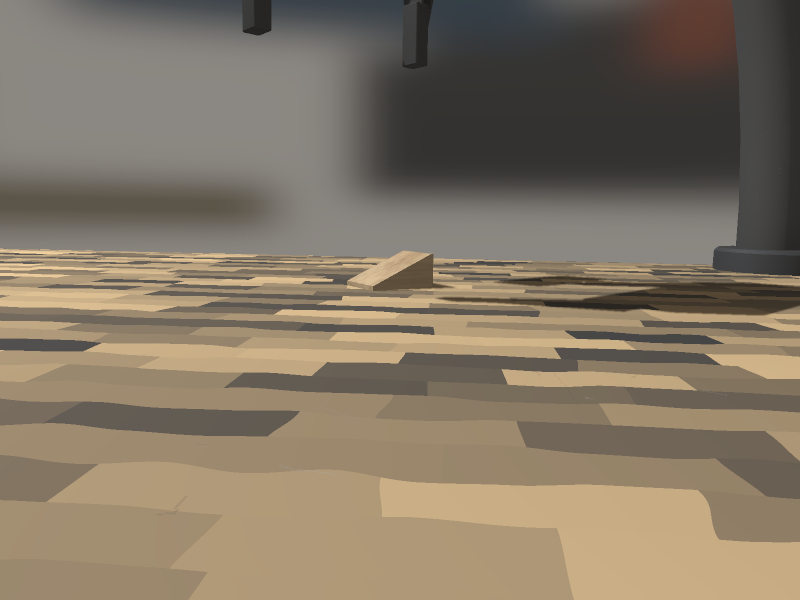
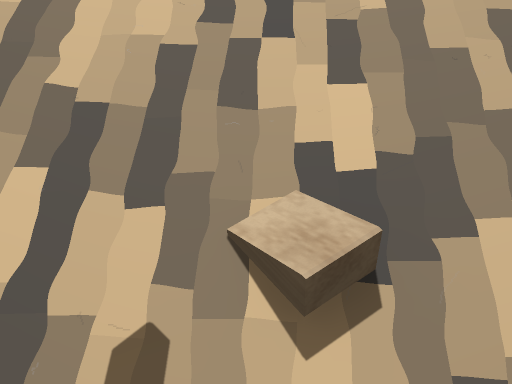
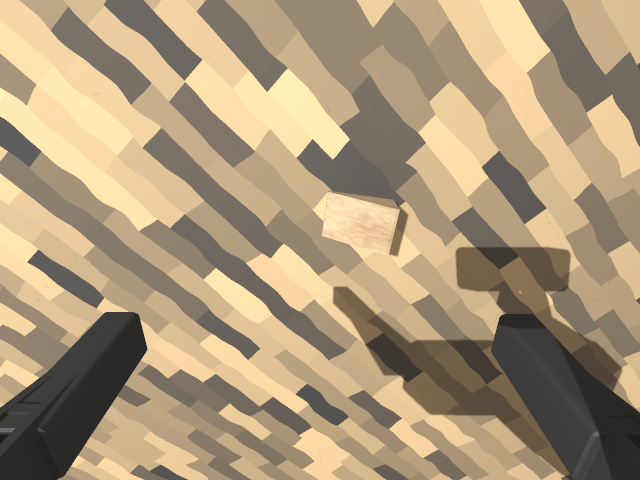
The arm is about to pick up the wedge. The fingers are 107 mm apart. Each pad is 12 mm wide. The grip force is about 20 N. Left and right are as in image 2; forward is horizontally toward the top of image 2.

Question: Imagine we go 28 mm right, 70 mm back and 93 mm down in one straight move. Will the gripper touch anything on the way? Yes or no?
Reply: No
